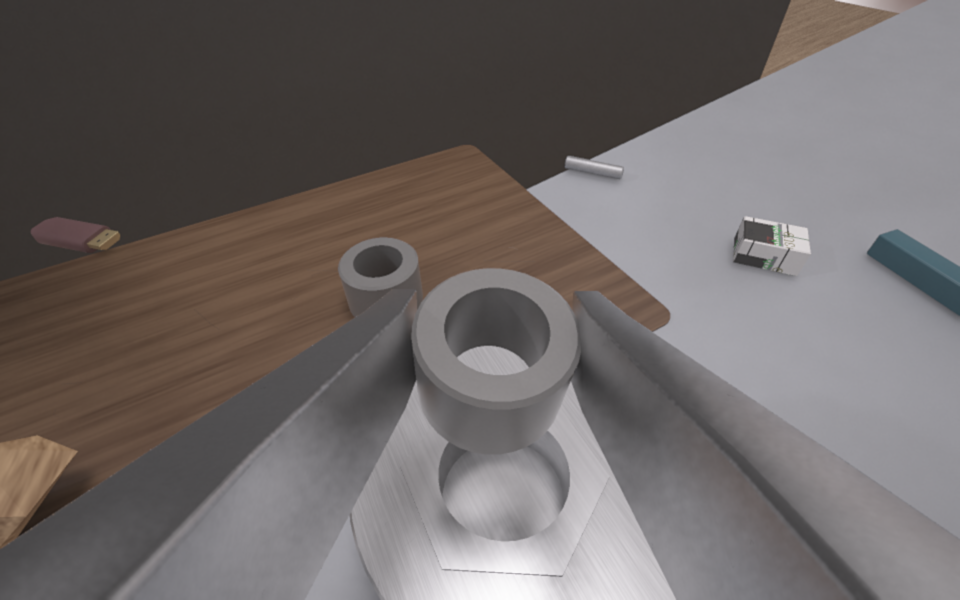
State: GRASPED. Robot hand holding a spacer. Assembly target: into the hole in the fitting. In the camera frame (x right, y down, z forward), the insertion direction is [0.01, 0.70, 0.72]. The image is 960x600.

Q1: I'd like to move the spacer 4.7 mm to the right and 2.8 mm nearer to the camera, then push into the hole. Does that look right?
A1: No. Tilt the spacer's back end 4° to the left and 6° further from the camera, pivoting on its lower end. Then make that move, and slide it straight in.
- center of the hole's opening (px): [503, 471]
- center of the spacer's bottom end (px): [489, 383]
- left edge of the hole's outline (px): [438, 468]
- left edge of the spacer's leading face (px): [418, 379]
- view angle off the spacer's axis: 29°
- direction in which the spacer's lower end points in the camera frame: [-0.05, 0.62, 0.78]
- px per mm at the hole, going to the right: 3.0
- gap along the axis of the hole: 46.0 mm
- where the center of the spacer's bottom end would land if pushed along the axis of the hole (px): [489, 462]
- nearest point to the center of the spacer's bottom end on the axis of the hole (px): [507, 393]
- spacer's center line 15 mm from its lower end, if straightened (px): [489, 348]
